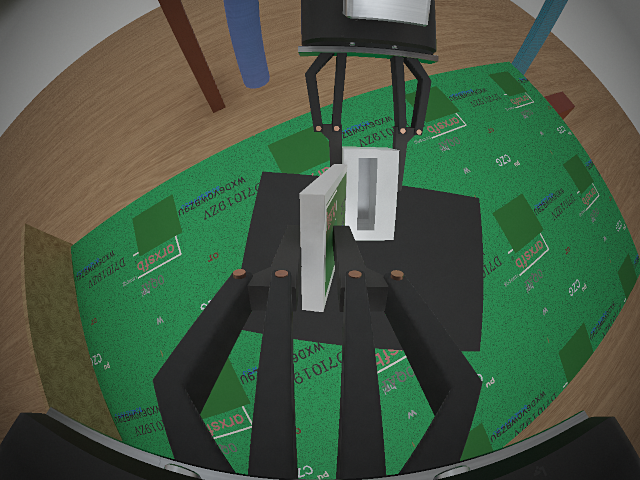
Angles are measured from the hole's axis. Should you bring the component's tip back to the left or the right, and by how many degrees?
The left, 10°

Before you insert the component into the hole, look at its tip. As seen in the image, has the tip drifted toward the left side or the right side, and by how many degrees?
The right side, 10 degrees

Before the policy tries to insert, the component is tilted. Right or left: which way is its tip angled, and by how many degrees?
Right, 10 degrees

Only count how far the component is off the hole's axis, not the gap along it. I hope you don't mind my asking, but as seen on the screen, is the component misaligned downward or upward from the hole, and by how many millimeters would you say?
Downward, 2.9 mm

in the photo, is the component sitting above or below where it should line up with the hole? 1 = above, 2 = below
2

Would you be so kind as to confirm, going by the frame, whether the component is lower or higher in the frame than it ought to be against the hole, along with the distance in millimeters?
Lower, 2.9 mm

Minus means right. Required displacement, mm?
-23.3 mm

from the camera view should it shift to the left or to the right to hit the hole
to the right

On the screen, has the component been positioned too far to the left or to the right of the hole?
It has been positioned too far to the left.
